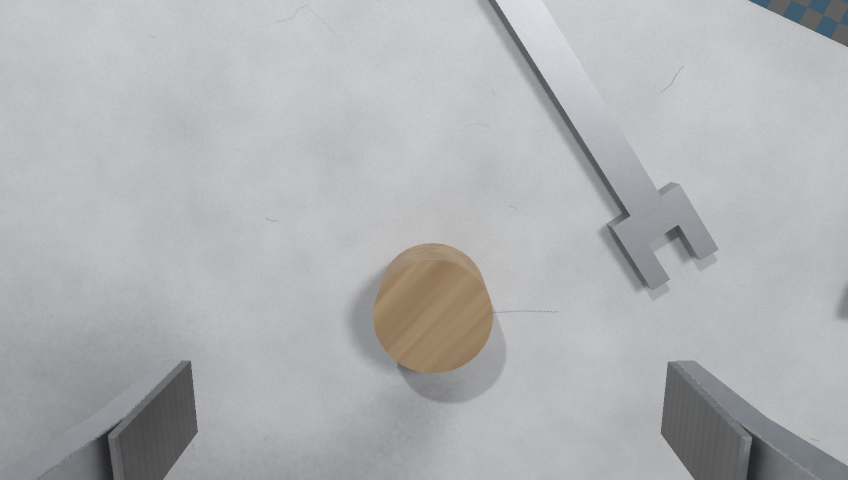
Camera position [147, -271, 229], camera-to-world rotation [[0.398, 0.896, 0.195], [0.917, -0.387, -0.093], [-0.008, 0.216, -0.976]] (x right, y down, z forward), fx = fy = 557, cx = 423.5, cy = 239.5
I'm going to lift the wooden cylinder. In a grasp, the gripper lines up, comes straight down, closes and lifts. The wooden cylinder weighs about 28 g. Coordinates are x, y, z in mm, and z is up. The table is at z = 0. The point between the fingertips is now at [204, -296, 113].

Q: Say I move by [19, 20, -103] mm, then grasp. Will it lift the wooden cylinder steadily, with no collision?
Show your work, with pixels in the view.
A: Open fingertips: [360, 294] and [620, 295]
Their height above the table: 9 mm
Way in: clear.
The fingers overlap it by 19 mm from their tips.
Width at the pads: 45 mm
Once gripped, the pads press on it head-on.
Weight: about 28 g
Center of mass: [432, 305], 3 mm horizontally from the middle of where it's gripped
The pads can hold that.
Answer: Yes

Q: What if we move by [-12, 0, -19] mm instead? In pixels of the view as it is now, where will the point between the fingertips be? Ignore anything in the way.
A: [409, 320]

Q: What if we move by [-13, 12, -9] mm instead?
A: [451, 315]

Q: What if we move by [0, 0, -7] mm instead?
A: [428, 382]

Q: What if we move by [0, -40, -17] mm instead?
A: [290, 419]
